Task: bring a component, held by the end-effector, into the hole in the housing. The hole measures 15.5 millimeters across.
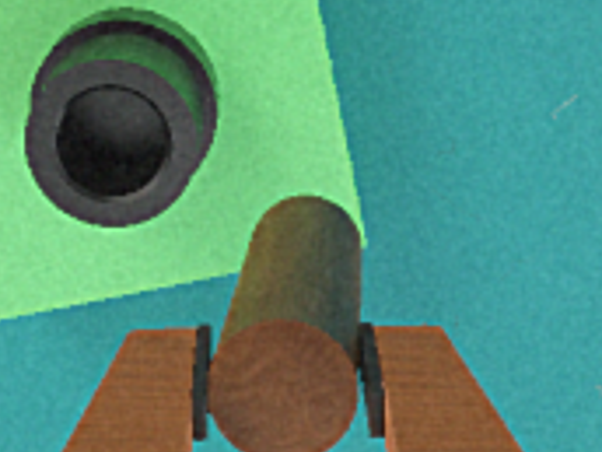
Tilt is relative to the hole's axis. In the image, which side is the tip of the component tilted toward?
Right
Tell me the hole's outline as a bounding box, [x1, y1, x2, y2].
[55, 90, 166, 198]
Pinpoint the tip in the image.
(306, 249)
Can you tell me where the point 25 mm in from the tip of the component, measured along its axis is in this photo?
(296, 305)
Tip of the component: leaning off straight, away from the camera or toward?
Away
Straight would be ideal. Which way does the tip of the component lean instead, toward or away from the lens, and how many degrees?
Away from the lens, 3.8°
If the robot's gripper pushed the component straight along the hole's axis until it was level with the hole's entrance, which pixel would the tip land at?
(303, 188)
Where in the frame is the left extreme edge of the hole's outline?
(55, 136)
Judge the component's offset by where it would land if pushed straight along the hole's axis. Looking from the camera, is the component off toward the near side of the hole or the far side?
Far side
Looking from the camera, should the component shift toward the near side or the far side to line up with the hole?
Near side
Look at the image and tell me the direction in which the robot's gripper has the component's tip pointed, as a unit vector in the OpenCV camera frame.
[0.06, -0.23, 0.97]
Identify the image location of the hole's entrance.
(111, 144)
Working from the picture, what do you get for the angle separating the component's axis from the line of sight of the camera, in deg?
14.3
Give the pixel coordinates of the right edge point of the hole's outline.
(166, 153)
